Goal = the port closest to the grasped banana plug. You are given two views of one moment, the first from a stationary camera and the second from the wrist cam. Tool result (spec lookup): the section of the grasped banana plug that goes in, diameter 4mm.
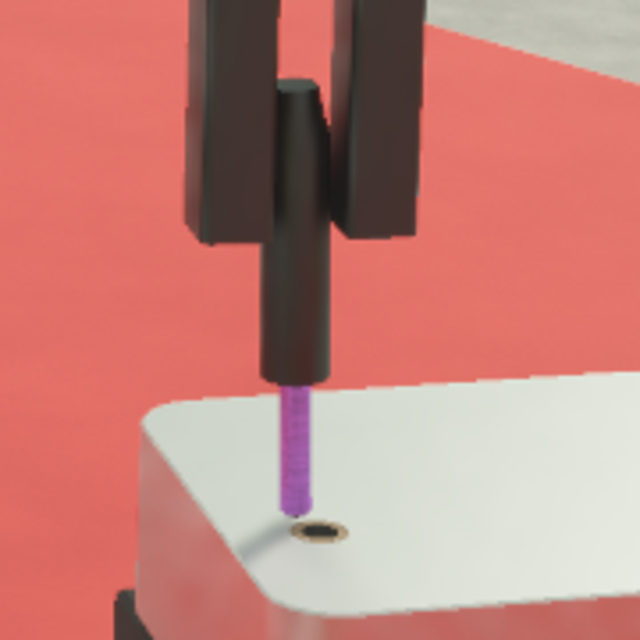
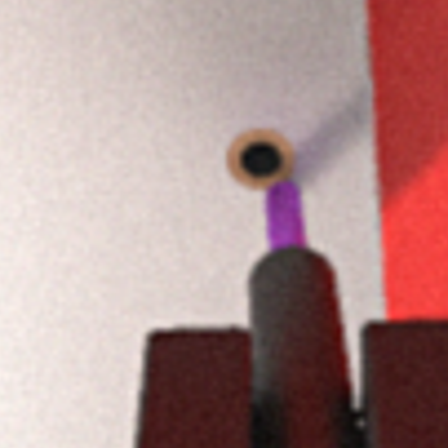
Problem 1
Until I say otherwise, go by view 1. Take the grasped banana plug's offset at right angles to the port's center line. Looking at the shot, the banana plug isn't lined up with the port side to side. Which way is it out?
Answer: Left
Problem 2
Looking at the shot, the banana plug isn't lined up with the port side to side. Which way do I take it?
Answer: Right
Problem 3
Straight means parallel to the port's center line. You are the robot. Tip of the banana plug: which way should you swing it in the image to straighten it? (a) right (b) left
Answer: b
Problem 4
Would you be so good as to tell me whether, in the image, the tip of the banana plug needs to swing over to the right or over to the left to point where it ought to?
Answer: It needs to swing 2° over to the left.
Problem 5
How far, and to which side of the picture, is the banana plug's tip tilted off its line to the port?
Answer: 2° to the right
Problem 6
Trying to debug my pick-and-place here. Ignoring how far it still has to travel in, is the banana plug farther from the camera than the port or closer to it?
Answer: Farther
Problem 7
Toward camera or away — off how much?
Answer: 3.0 mm away from the camera.
